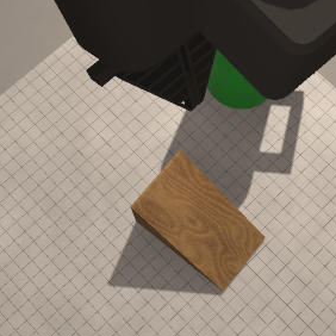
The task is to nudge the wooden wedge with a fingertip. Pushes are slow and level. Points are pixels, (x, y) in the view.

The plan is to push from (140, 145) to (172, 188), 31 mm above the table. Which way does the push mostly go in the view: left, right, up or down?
down

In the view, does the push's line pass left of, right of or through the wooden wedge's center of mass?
Through it

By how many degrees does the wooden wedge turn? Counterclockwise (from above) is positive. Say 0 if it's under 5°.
0
